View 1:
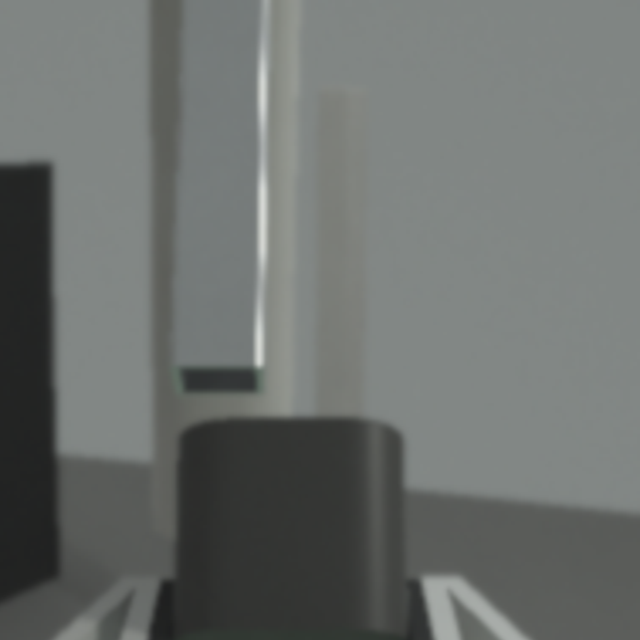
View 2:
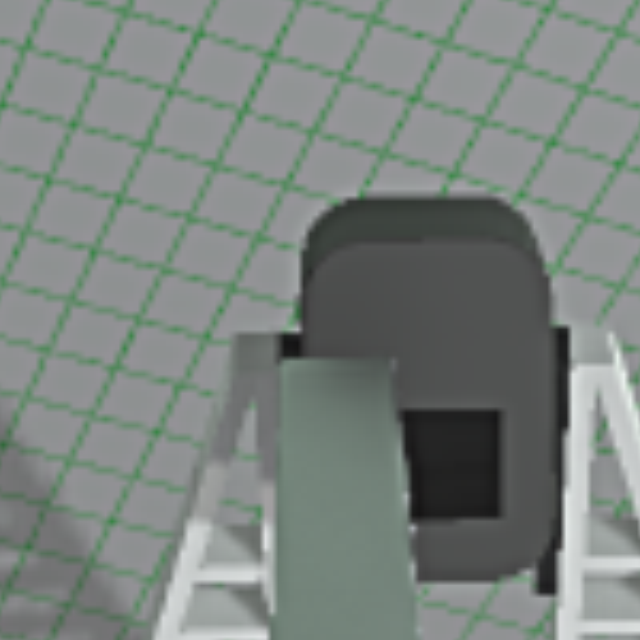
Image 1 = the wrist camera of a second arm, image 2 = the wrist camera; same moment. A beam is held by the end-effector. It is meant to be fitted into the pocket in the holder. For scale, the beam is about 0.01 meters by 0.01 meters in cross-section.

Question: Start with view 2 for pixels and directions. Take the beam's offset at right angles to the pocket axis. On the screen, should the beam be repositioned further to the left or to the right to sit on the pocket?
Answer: It should be repositioned further to the right.

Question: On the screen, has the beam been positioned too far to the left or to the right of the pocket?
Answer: It has been positioned too far to the left.

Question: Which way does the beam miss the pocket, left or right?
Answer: left

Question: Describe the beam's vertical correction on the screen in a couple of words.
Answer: Move it down

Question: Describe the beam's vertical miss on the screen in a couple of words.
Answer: Too far up

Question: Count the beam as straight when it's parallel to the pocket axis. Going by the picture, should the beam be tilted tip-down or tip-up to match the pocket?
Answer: tip-down

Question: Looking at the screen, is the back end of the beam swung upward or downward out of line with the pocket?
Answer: downward
